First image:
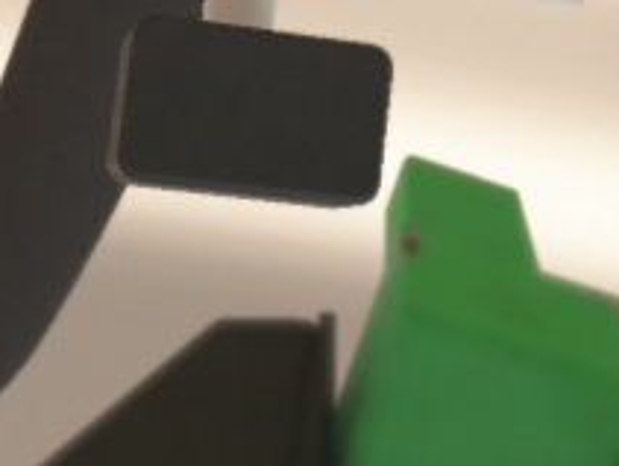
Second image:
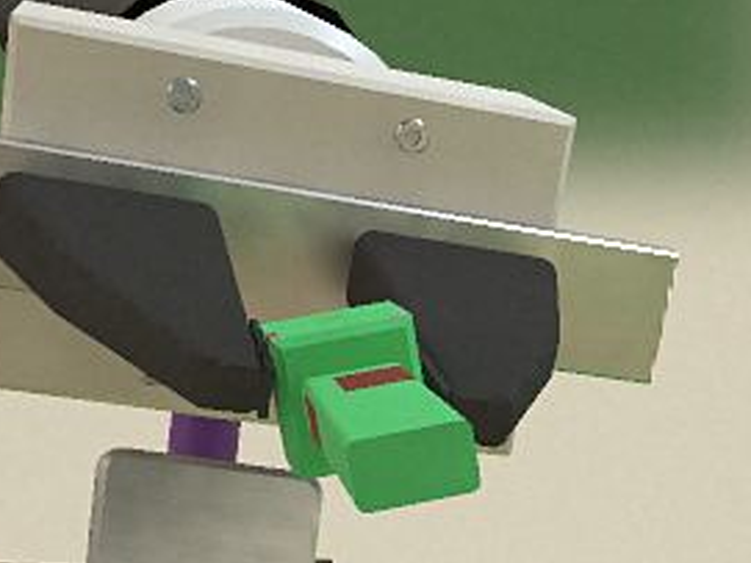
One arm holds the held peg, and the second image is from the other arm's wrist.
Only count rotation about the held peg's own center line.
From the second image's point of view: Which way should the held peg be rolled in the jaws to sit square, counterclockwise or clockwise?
clockwise
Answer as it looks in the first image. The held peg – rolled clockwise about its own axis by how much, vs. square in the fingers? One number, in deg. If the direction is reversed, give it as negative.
19
